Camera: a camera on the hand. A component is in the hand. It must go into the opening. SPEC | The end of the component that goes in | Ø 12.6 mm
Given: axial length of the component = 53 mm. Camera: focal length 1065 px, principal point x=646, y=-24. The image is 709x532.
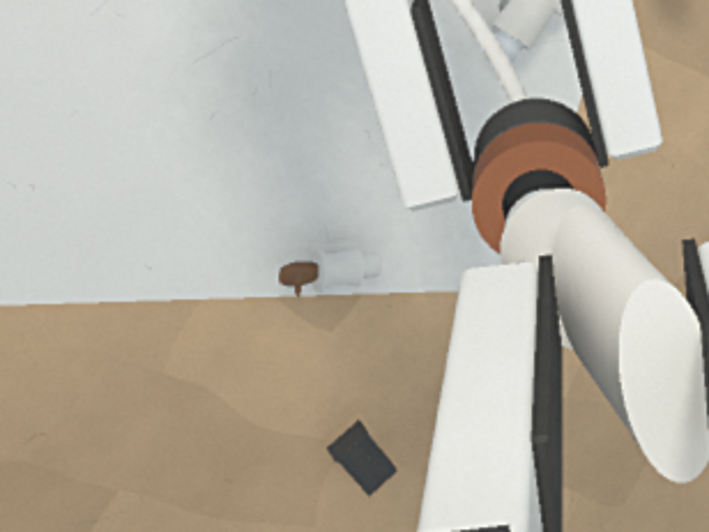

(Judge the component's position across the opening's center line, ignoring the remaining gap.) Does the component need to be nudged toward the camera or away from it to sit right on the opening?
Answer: Away from it
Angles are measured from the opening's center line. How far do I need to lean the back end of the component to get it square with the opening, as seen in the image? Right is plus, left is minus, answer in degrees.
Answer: -15°
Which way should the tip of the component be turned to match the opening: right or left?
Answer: Right
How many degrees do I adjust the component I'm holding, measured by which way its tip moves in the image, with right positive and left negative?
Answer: 15°
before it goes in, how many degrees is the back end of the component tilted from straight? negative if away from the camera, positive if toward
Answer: +3°
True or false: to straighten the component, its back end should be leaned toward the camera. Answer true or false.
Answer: false
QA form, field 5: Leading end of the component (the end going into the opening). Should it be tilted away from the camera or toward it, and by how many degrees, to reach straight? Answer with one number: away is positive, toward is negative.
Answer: -3°
